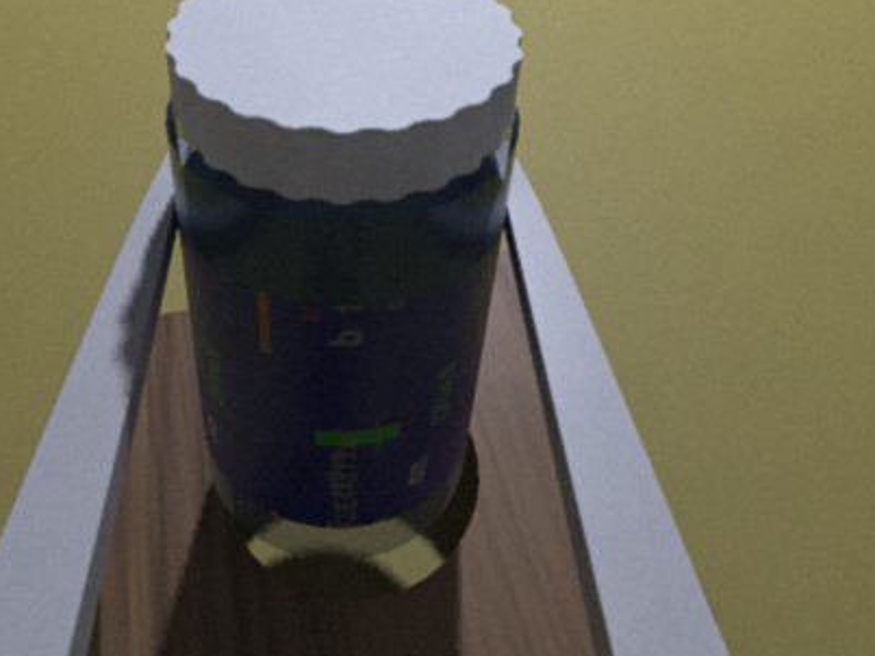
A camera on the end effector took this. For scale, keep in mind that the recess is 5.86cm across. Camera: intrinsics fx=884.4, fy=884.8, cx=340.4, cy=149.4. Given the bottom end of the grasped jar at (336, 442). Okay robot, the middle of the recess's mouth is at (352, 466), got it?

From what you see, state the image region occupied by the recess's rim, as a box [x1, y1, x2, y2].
[226, 357, 478, 599]
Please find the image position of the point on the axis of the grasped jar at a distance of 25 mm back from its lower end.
(337, 370)
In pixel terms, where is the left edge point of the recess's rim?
(226, 476)
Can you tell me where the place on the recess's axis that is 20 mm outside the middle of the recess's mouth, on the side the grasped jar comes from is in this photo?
(349, 423)
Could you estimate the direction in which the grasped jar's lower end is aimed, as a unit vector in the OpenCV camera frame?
[-0.02, 0.80, 0.60]
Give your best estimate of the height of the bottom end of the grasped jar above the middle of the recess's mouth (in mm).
11.1
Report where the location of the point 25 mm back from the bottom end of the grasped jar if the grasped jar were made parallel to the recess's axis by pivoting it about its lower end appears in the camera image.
(330, 384)
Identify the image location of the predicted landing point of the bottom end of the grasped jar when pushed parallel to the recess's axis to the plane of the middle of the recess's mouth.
(337, 465)
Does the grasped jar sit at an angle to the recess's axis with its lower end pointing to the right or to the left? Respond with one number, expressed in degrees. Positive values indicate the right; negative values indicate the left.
-4
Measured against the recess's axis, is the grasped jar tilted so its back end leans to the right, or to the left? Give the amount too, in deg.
4° right
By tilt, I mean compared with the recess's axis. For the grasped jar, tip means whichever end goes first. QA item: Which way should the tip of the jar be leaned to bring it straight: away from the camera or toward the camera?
The tip should be leaned 7° away from the camera.
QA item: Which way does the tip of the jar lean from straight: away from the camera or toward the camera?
The tip leans 7° toward the camera.
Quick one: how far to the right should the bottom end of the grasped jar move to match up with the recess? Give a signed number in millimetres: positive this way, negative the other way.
3.3
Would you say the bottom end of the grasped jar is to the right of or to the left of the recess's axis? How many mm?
3.3 mm left
